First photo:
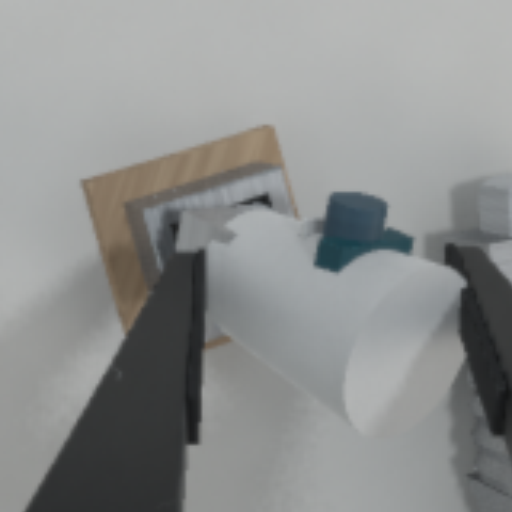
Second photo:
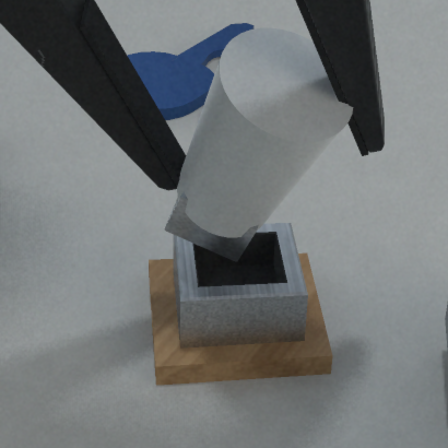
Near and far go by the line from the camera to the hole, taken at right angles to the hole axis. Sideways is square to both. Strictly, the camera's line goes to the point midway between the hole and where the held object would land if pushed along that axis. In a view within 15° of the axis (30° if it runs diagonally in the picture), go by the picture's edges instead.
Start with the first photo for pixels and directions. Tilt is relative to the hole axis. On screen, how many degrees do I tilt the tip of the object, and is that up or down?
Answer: 5.4°, down
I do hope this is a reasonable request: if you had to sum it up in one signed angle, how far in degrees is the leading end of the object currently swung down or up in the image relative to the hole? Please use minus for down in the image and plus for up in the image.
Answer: +5.4°
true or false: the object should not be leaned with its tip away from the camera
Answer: false
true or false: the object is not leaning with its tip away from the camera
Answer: true
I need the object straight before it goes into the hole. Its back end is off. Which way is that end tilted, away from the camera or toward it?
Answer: Away from the camera.
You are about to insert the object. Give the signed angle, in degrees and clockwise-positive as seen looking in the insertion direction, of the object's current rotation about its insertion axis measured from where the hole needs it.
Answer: +18.2°
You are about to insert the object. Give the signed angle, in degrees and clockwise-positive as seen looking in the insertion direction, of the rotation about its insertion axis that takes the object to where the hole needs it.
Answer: -18.2°
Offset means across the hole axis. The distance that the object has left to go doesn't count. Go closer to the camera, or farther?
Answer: Farther.
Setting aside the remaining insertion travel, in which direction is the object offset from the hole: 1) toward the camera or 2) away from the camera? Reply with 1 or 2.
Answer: 1
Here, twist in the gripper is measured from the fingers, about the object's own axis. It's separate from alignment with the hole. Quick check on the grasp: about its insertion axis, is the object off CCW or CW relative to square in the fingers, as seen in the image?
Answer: CW
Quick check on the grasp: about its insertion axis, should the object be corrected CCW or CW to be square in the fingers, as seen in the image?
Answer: CCW
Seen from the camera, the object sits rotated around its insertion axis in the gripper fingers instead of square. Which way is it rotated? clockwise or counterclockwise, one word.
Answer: clockwise
